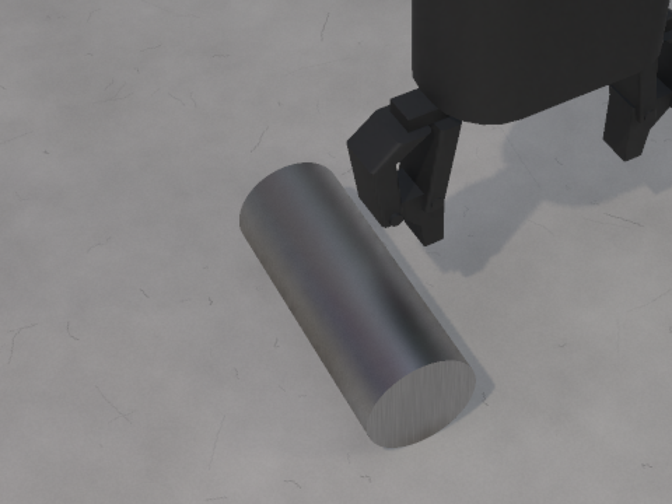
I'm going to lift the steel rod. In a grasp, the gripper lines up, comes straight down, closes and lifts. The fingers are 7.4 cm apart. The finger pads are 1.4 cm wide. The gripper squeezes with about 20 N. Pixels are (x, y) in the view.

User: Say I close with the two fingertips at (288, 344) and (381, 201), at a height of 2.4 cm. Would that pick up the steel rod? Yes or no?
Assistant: No
